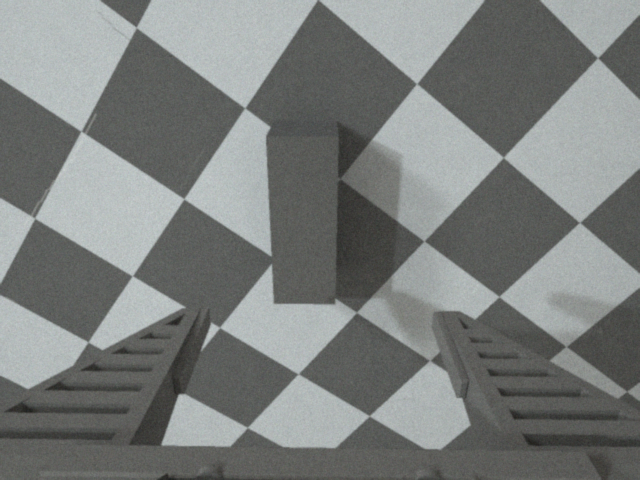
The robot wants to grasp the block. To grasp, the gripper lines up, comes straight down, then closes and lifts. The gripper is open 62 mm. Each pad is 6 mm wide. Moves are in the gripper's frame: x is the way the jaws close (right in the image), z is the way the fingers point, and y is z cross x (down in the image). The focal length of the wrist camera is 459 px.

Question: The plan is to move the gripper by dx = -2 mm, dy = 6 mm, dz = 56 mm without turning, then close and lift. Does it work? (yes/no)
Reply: yes
